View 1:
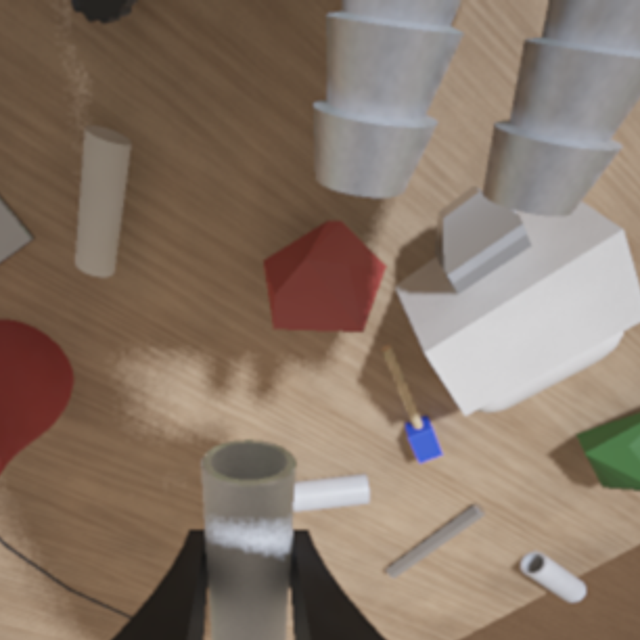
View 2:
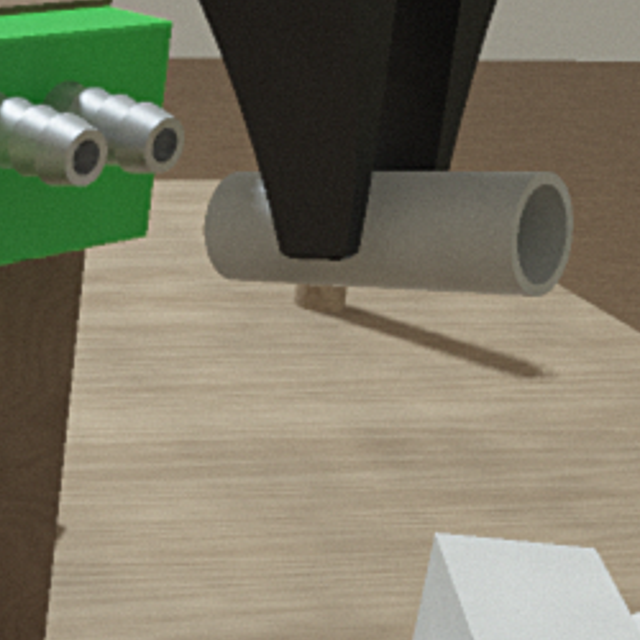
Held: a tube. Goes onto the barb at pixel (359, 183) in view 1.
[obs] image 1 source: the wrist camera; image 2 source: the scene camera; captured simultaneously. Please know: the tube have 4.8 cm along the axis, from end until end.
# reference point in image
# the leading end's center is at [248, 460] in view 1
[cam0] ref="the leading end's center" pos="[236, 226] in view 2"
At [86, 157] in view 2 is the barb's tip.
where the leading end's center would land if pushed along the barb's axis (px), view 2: [49, 163]
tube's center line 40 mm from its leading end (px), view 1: [248, 626]

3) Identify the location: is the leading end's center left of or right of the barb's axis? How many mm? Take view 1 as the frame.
left, 8.3 mm

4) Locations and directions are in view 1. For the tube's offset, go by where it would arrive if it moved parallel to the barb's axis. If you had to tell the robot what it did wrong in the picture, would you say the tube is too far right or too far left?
I'd say it's too far left.
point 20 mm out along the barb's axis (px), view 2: [172, 185]
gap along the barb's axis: 41.1 mm
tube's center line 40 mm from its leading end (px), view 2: [485, 233]

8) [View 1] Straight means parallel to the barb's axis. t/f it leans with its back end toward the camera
true

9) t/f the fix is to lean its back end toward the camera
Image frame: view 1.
false
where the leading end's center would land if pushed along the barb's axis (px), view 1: [283, 174]
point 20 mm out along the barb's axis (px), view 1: [323, 350]

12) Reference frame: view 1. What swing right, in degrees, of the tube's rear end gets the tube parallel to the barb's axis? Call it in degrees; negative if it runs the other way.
-7

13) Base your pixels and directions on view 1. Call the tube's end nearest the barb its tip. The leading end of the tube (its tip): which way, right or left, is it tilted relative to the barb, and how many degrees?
Left, 7°

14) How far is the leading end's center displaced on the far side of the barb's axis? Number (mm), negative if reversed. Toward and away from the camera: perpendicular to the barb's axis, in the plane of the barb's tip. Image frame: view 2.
-7.9
